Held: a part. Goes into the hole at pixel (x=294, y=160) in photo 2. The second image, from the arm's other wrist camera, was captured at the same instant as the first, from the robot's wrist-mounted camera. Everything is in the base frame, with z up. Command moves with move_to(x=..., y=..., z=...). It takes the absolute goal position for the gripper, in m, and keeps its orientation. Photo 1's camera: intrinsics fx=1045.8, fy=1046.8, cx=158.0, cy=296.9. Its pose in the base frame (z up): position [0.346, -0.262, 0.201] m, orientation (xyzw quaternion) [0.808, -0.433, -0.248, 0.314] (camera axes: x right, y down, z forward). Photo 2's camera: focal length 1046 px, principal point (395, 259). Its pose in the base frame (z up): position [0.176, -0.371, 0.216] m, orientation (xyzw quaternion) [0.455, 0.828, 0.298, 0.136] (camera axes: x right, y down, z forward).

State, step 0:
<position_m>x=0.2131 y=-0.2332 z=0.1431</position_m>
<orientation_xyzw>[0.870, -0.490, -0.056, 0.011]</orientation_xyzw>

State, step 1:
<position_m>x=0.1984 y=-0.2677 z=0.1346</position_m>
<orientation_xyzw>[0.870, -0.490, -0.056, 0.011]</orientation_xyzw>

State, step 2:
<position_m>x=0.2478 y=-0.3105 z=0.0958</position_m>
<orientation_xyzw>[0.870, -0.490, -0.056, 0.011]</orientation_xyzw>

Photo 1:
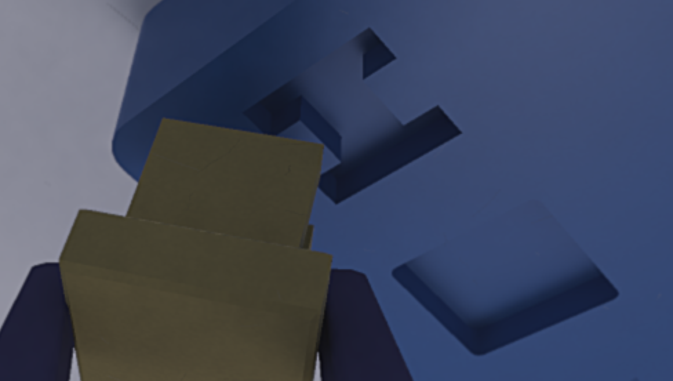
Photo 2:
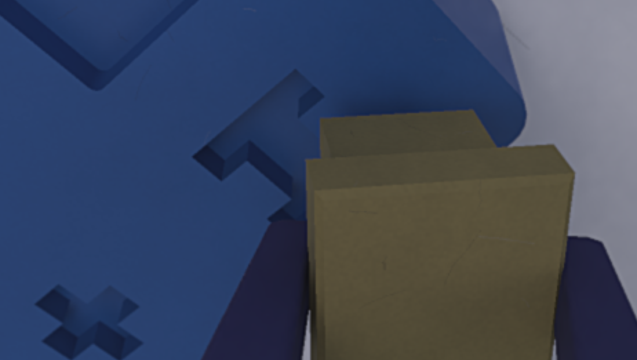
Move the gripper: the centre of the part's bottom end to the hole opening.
move_to(x=0.2599, y=-0.3227, z=0.0827)
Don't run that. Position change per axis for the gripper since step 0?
x=0.0347 y=-0.0773 z=-0.0473
